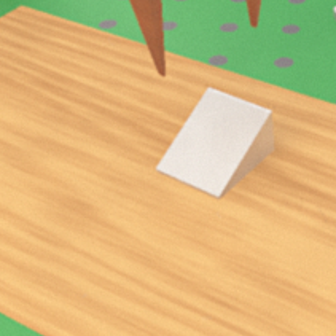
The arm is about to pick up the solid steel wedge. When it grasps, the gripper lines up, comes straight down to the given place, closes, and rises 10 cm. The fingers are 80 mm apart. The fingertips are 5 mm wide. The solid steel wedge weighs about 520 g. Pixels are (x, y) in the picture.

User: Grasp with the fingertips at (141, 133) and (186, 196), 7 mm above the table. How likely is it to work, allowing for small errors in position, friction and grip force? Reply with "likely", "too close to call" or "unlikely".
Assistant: unlikely
